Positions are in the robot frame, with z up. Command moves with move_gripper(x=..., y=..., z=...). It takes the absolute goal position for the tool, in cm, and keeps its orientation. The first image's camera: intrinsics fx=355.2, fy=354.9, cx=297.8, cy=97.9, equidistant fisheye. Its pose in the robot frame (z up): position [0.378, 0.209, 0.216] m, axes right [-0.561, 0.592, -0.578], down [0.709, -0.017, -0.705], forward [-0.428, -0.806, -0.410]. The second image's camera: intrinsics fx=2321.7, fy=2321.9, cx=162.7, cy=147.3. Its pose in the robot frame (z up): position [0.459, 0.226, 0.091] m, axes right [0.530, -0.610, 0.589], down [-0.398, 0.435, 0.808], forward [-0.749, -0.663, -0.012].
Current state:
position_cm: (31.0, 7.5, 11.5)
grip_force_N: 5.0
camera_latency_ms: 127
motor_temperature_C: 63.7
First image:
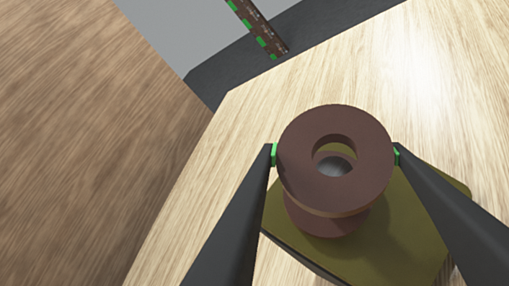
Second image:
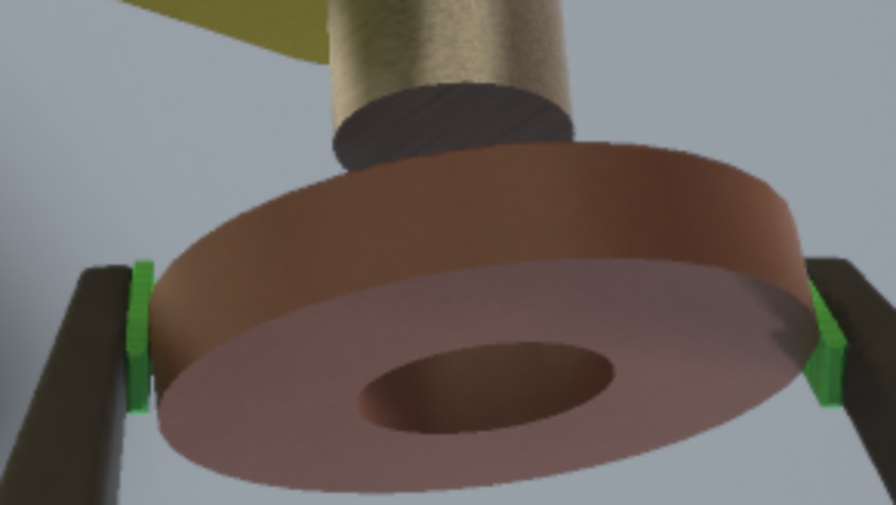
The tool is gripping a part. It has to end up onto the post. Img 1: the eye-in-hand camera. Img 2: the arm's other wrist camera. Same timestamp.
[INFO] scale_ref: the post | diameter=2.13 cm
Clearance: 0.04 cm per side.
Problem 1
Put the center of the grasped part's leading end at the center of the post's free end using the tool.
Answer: move_gripper(x=31.1, y=6.7, z=10.5)
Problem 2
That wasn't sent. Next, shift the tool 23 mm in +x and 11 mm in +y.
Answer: move_gripper(x=33.3, y=8.6, z=11.5)
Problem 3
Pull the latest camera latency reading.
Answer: 127 ms
